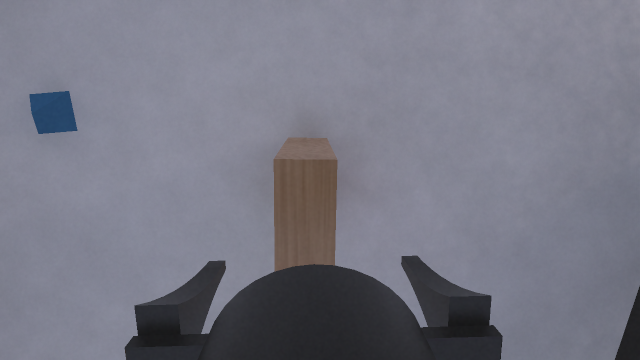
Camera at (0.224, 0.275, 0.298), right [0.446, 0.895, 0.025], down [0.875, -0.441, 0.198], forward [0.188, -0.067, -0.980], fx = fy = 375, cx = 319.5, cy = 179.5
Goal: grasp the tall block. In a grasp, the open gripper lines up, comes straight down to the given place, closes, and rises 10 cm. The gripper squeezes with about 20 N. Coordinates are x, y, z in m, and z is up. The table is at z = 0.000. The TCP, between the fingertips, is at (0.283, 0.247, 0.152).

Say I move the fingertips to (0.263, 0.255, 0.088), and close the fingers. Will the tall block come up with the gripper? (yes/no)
yes

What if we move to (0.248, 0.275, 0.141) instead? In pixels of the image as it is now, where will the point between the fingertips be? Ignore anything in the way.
(335, 156)

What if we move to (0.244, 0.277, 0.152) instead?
(338, 148)
